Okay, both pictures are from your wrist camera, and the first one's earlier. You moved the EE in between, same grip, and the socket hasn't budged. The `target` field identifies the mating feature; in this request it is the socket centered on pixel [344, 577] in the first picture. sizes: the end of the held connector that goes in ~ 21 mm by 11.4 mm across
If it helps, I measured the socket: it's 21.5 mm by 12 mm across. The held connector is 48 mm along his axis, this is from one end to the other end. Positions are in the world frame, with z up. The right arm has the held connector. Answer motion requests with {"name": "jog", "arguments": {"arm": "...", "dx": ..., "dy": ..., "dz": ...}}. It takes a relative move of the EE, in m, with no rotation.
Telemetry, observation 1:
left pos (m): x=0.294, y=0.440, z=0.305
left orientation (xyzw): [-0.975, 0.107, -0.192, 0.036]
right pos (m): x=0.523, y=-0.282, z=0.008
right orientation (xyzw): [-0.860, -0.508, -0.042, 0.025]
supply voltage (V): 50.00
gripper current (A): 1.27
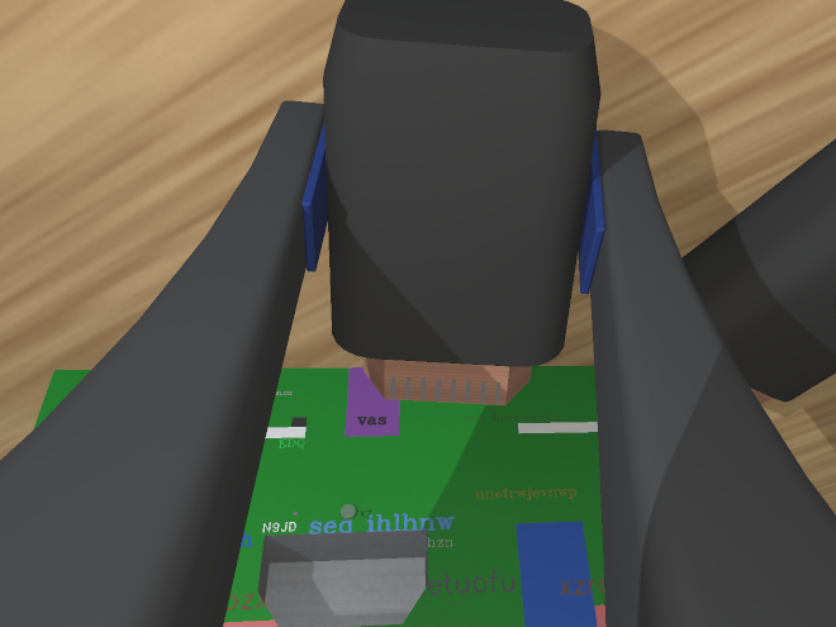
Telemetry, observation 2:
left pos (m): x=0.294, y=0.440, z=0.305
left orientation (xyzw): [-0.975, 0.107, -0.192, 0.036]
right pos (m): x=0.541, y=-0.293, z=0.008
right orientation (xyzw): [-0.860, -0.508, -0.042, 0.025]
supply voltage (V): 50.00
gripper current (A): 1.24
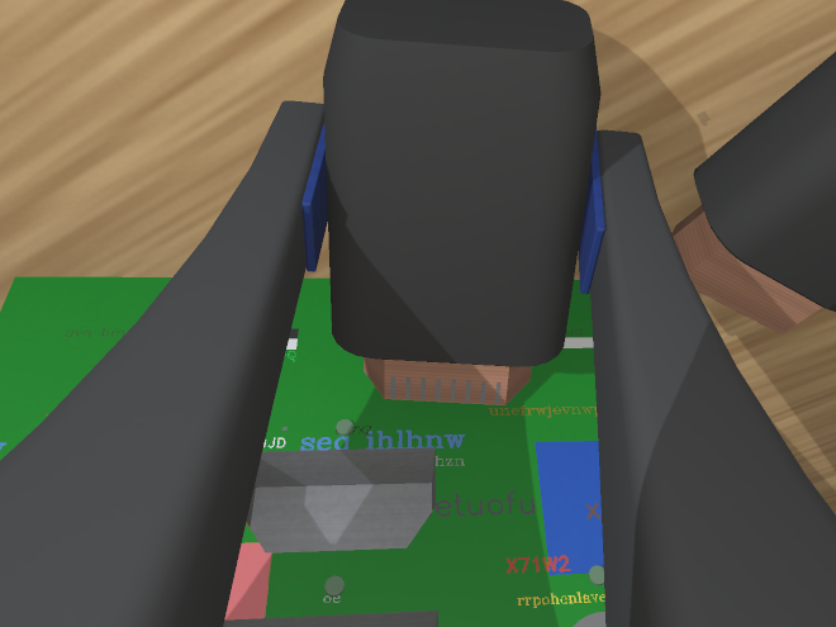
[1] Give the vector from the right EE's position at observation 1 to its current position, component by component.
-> x=0.018, y=-0.011, z=0.000
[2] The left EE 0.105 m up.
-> {"name": "jog", "arguments": {"arm": "left", "dx": 0.000, "dy": 0.000, "dz": 0.105}}
